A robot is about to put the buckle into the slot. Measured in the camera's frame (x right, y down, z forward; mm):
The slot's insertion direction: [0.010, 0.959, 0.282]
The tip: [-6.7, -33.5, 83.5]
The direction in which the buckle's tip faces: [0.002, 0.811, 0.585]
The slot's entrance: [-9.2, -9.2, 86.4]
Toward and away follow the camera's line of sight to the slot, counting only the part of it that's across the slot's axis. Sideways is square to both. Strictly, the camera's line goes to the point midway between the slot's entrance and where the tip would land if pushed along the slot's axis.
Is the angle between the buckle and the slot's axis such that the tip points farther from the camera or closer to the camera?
Farther
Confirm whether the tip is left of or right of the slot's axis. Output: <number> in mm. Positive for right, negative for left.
3.1
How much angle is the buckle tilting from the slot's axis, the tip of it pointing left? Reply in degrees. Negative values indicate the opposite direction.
-1.3
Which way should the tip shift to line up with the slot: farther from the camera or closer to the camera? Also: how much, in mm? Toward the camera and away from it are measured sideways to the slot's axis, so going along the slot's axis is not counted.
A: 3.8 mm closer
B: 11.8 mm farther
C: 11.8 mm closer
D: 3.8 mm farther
A
